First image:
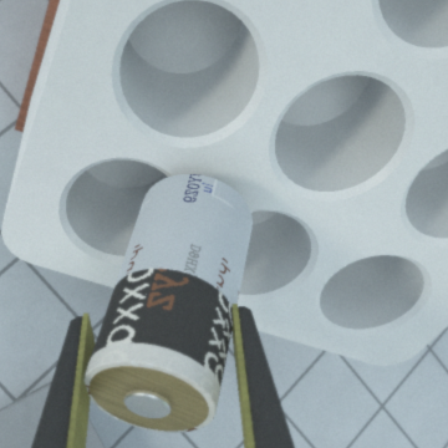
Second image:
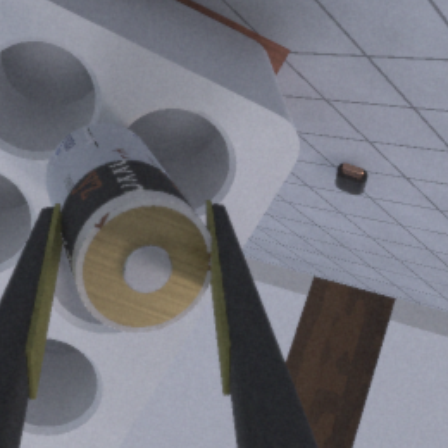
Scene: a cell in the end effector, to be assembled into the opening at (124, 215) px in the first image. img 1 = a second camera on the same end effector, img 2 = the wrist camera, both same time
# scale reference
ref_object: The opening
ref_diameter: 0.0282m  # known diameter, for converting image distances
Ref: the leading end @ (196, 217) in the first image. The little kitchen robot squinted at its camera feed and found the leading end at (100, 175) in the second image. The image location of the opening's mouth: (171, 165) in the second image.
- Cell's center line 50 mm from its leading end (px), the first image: (148, 401)
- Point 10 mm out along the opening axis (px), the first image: (123, 241)
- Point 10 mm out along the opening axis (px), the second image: (172, 184)
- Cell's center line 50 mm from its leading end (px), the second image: (146, 267)
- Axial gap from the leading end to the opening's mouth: 3.9 mm
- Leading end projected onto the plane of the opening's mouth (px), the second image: (101, 168)
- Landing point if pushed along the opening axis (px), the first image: (196, 207)
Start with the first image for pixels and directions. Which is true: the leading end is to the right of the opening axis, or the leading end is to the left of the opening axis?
Right
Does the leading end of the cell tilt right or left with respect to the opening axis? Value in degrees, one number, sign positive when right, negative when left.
14
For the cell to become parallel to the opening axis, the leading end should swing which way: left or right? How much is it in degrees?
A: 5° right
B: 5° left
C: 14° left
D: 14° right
C
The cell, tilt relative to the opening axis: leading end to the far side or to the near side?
Near side
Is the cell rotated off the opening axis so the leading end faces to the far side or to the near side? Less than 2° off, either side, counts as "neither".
Near side
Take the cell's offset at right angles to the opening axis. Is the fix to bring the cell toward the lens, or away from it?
Away from the lens, 1.7 mm.
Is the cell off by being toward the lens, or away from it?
Toward the lens, 1.7 mm.
